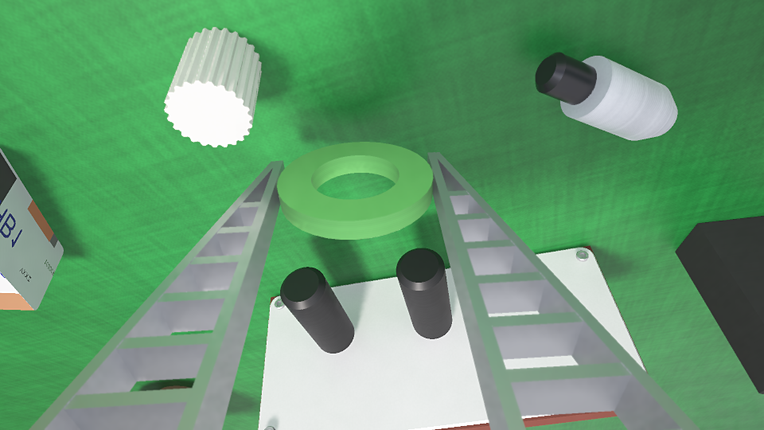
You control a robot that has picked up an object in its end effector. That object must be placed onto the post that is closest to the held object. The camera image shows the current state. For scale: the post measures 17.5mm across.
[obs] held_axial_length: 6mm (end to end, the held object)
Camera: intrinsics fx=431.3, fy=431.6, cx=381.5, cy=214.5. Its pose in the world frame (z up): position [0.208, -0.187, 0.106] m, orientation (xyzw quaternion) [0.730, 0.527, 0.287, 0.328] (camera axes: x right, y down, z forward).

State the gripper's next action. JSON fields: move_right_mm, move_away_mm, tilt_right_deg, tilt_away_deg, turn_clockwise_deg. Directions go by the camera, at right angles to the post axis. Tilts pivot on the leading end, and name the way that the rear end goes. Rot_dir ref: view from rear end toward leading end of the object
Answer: {"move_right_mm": 12.1, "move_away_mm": 0.4, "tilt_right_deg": -12, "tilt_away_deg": -15, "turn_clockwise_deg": 0}

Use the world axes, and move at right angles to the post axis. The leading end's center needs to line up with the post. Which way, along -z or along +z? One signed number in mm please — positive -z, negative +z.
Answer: 2

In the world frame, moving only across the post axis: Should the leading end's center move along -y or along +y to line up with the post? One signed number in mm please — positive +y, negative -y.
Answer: 12

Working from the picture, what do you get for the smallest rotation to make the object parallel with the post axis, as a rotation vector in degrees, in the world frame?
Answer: [2, 17, 9]

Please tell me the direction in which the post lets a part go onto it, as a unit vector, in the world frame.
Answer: [1.00, -0.10, 0.00]
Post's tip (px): [419, 265]
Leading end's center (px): [356, 193]
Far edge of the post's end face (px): [414, 250]
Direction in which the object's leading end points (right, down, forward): [0.04, 0.82, 0.57]

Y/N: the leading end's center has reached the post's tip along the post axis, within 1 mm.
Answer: No
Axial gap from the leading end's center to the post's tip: 46 mm
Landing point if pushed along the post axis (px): [386, 276]
